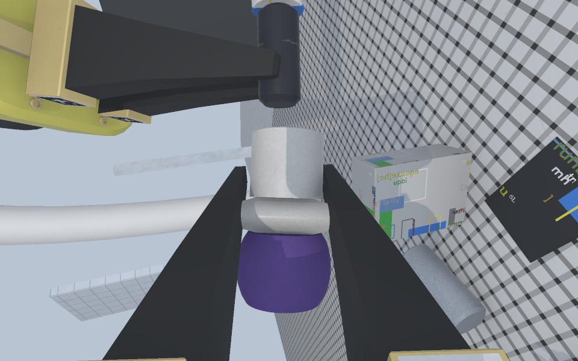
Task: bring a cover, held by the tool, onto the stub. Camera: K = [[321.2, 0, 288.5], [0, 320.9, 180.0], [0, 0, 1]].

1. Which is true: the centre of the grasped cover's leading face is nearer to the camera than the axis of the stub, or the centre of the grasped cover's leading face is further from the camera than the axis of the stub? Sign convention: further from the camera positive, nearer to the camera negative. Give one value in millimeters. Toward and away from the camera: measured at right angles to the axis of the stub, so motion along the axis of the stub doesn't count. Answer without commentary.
-3.0
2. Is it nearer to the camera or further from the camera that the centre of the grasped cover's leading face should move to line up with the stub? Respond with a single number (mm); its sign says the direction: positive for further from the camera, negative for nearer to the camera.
3.0
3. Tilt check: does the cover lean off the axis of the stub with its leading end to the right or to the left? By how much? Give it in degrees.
3° right
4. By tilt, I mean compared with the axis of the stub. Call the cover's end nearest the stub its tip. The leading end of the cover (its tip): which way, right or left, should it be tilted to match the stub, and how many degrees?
Left, 3°
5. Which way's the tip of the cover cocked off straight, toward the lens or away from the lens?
Away
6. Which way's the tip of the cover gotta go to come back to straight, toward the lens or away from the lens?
Toward
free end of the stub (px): [280, 104]
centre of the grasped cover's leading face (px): [288, 134]
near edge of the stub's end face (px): [279, 100]
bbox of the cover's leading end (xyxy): [252, 126, 324, 141]
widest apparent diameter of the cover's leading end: 72 px
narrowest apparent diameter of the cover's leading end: 14 px
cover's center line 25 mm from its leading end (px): [285, 201]
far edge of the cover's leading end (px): [287, 141]
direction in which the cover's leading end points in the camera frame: [0.03, -1.00, 0.06]
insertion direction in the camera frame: [-0.02, -1.00, 0.01]
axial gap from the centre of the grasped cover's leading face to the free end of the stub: 12.1 mm
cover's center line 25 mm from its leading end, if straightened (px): [289, 201]
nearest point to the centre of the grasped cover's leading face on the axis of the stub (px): [280, 136]
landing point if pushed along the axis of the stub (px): [287, 102]
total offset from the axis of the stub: 4.2 mm
